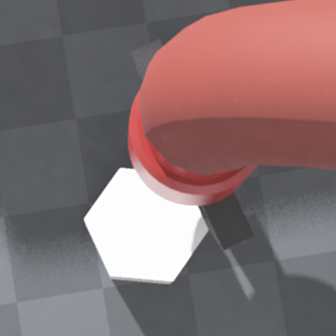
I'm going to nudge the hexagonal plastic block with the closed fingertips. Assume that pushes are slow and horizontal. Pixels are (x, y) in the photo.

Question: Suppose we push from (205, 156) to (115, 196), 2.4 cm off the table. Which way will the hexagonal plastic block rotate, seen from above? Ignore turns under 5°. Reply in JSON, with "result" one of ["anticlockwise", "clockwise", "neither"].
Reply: {"result": "anticlockwise"}
